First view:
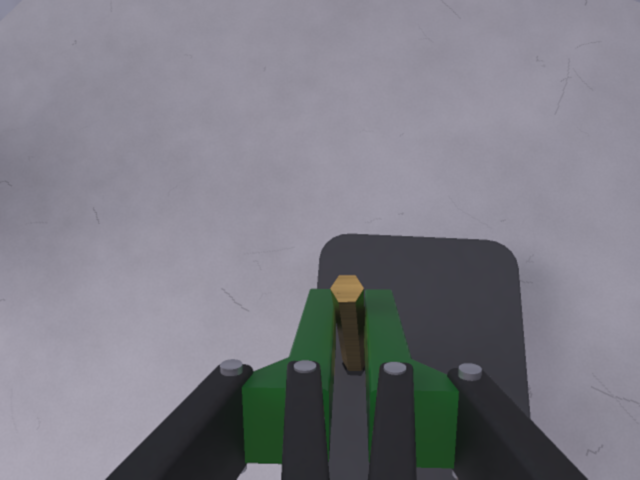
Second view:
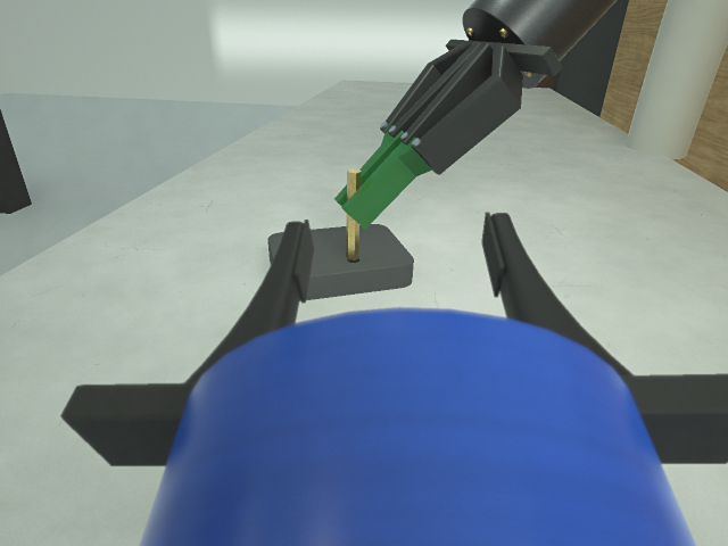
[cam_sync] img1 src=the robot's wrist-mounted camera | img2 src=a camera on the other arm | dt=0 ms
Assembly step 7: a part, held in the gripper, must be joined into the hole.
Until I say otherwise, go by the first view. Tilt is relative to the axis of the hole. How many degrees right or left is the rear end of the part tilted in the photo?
3° left.
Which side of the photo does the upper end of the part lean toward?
The left.
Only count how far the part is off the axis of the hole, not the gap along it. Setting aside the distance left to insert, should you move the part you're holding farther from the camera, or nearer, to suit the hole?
Nearer
